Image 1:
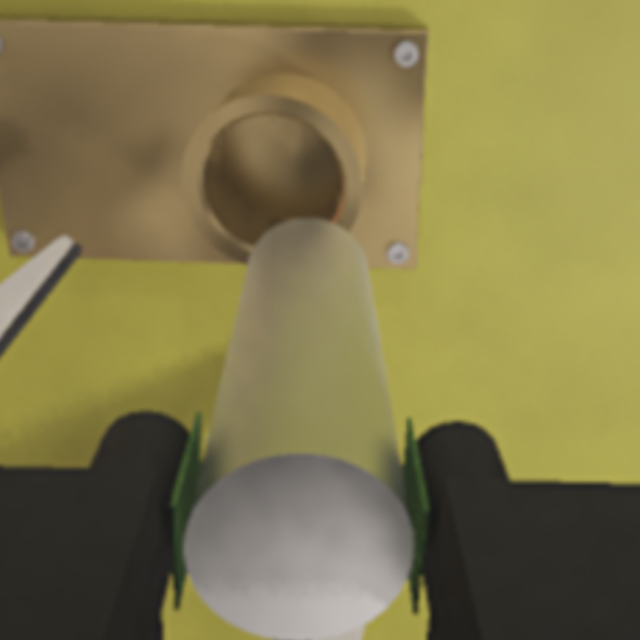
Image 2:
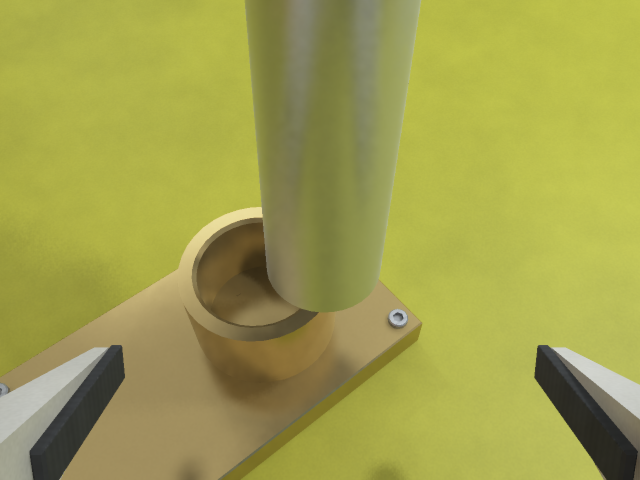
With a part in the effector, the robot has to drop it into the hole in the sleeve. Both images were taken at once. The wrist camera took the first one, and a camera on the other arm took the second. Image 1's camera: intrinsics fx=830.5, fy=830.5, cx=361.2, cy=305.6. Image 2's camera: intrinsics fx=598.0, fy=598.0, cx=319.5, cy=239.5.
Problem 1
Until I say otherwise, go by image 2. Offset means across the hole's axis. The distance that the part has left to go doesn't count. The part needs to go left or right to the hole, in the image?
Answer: Left

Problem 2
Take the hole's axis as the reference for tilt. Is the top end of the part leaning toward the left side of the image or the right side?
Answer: Right side

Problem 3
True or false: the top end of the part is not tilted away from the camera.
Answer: False

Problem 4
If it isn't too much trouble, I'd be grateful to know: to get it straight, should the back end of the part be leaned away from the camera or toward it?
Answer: Toward

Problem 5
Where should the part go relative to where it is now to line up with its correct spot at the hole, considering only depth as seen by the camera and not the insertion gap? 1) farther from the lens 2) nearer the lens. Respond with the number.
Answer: 1
